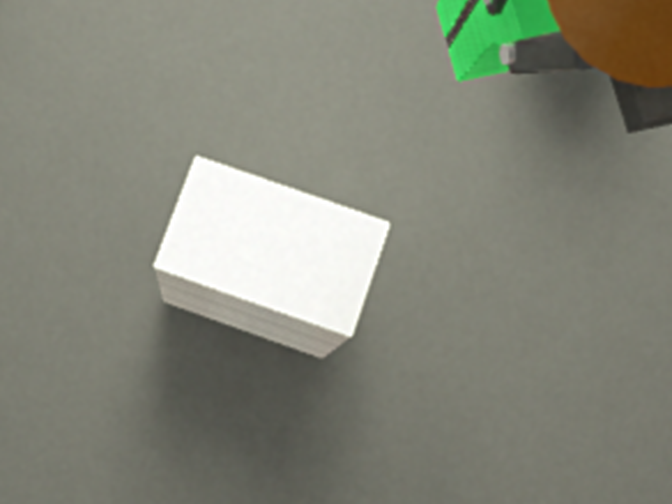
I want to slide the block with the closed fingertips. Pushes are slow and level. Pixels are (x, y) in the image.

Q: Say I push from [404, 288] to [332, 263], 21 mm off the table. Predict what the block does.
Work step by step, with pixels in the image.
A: In the image, it goes mostly left.
The center of mass is at [264, 266]. Projected to the push's height, it's at [262, 272].
The push's line passes above the center of mass.
Pushing left, above the center of mass, turns it counterclockwise.
Answer: It slides, and turns counterclockwise by about 20° (seen from above).
